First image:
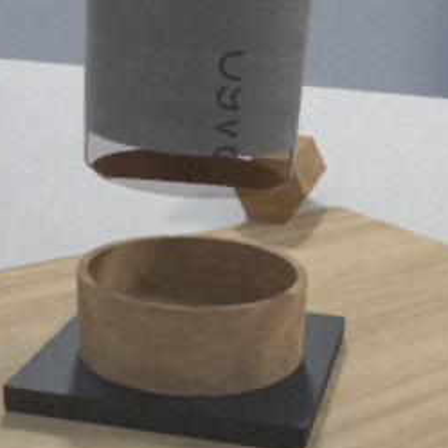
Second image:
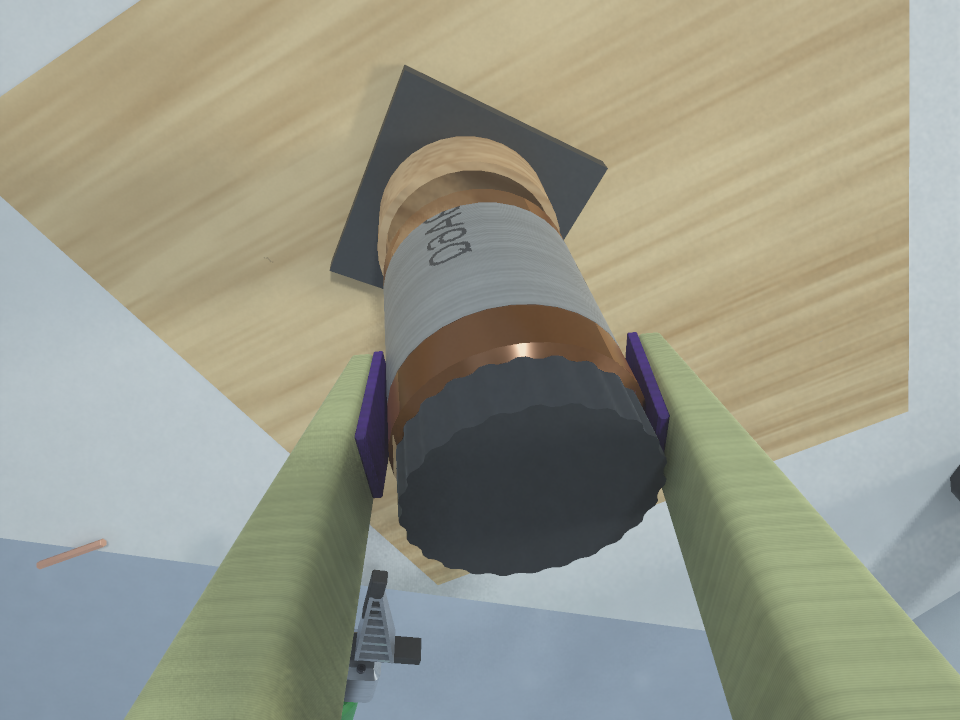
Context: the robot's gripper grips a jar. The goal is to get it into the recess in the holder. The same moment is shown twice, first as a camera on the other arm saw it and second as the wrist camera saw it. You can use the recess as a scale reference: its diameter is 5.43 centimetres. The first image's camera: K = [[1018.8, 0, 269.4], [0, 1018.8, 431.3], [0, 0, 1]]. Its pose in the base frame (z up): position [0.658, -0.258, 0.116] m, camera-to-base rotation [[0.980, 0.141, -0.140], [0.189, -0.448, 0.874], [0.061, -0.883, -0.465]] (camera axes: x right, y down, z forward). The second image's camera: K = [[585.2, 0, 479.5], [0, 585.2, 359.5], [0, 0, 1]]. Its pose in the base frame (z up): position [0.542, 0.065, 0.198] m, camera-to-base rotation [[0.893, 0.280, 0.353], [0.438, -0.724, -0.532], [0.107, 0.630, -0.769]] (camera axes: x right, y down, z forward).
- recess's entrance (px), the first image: [193, 268]
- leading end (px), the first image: [188, 172]
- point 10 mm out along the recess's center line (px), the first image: [194, 231]
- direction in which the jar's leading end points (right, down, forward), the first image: [-0.10, 0.88, 0.46]
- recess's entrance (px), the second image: [470, 251]
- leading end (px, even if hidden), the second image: [475, 273]
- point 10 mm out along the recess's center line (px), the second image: [473, 267]
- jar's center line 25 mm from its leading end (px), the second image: [488, 324]
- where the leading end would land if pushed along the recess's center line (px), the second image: [468, 235]
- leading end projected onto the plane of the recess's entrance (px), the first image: [186, 261]

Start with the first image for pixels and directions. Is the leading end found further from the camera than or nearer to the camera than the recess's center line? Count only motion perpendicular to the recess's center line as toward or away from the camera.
further

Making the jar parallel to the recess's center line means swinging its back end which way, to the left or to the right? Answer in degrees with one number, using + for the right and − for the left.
-2

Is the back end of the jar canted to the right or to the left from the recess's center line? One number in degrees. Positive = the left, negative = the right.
-2

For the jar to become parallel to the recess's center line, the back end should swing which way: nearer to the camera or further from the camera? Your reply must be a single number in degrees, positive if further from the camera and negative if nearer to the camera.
0

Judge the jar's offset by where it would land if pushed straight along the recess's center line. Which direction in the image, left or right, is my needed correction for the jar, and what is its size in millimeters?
Right, 2 mm

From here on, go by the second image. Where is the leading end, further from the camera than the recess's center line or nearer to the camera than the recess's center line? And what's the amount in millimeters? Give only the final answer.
6 mm nearer

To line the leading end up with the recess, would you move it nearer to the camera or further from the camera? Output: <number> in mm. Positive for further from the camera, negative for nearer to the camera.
6
